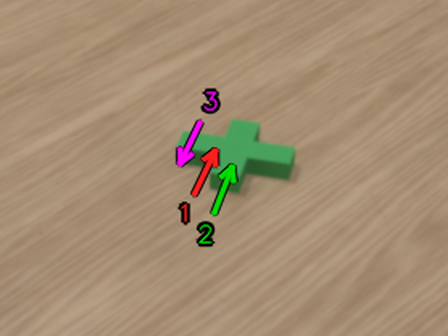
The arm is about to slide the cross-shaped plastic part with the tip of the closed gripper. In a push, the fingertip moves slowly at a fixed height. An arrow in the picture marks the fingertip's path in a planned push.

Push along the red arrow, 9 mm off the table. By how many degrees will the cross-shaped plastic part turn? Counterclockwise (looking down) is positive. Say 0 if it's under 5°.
-14

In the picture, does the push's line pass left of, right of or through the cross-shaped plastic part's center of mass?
Left of it

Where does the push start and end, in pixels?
From [194, 194] to [215, 150]
